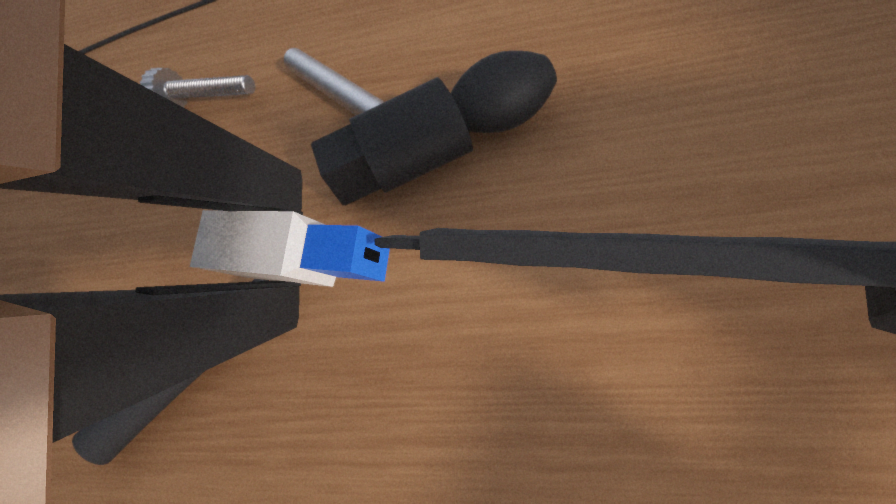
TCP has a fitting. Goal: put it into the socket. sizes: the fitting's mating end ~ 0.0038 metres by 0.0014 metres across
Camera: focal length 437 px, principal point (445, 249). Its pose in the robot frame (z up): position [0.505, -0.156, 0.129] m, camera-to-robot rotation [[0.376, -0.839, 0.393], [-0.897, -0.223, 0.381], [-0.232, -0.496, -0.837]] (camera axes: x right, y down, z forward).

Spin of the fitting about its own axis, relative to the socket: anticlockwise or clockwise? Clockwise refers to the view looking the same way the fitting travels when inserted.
anticlockwise
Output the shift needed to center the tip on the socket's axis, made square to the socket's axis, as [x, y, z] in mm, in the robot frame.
[-0.8, -0.4, -2.8]
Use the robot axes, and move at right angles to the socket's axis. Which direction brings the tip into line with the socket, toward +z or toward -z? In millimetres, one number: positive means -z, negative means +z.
2.8
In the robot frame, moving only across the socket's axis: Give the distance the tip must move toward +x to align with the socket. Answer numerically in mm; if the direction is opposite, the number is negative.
-0.8
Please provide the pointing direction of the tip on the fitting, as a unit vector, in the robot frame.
[-0.14, 0.98, -0.12]
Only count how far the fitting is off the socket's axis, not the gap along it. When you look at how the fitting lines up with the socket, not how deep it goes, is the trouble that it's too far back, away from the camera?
No
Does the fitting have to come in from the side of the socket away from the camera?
No
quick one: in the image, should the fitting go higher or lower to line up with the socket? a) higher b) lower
b
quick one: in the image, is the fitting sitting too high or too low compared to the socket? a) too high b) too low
a
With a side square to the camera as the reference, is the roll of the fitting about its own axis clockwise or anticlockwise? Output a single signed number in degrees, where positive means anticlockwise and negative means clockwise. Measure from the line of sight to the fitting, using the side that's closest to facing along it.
8
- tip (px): (379, 240)
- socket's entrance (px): (372, 255)
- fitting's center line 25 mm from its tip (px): (560, 248)
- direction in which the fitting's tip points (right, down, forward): [-0.91, -0.05, 0.42]
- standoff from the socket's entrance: 2.5 mm
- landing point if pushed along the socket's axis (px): (364, 240)
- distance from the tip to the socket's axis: 2.9 mm
